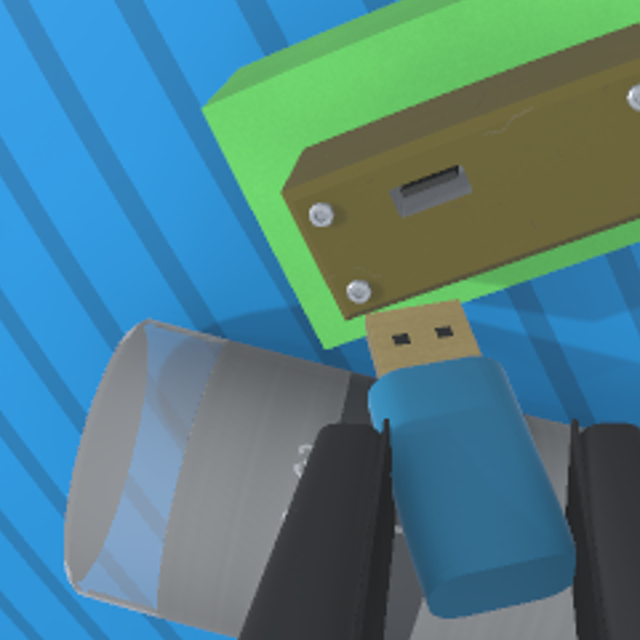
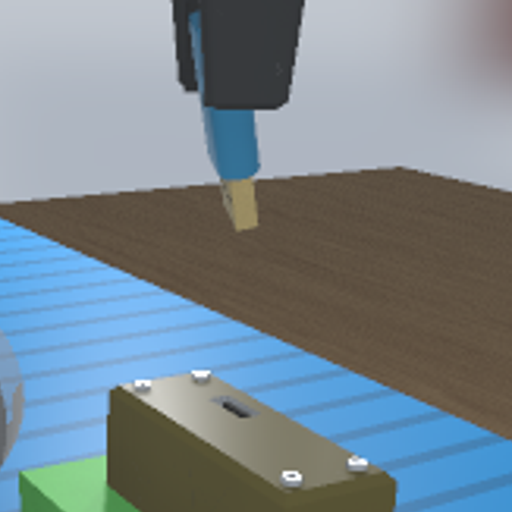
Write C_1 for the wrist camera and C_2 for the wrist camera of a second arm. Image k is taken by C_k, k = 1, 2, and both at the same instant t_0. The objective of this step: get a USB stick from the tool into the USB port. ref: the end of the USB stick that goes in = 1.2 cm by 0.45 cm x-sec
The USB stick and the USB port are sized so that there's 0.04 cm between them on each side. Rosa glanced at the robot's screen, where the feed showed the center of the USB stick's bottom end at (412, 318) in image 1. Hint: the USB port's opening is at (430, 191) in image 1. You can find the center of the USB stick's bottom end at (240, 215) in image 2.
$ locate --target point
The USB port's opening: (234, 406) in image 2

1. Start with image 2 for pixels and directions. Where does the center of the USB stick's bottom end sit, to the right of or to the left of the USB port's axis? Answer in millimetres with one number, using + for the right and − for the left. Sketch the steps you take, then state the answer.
Tip at (240, 215), USB port at (234, 406)
Gap along the axis ≈ 41.1 mm
Pushed straight in, it lands at (229, 406)
Its miss has a component of 5.1 px to the left
Scale that way ≈ 4.73 px/mm
Offset = 5.1 / 4.73 = 1.1 mm
Answer: -1.1

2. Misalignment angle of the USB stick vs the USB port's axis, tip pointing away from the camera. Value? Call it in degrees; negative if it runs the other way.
+19

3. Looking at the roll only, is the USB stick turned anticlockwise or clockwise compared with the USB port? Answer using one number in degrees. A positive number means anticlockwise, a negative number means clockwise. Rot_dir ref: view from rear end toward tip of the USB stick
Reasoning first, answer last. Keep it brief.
Across its tip, its midline runs from (230, 217) to (251, 212)
Matched to the USB port, that would run from (231, 219) to (250, 210)
So it's rolled about 21° clockwise
Answer: -21

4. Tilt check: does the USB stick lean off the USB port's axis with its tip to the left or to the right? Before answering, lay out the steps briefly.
Tip at (240, 215)
20 mm back along its center line: (229, 124)
If it were straight, that would be at (246, 114)
The difference has a component of 16.8 px to the left
At about 5.19 px/mm, that's 16.8 / 5.19 = 3.2 mm
Its rear end leans asin(3.2 / 20) = 9° that way, so its tip points to the right
Answer: right

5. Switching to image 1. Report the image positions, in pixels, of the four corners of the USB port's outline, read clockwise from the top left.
(388, 190), (461, 163), (473, 191), (400, 218)

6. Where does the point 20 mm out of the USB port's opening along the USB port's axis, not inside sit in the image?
(423, 241)

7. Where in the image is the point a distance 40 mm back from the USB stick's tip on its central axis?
(504, 584)

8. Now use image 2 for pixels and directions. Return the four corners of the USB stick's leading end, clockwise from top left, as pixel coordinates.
(223, 203), (244, 198), (258, 226), (236, 232)

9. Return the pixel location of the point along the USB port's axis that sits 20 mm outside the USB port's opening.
(240, 316)

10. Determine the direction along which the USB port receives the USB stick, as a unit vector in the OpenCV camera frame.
[-0.03, 0.94, 0.33]

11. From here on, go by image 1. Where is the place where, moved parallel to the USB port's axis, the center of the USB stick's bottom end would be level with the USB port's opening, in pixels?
(429, 197)
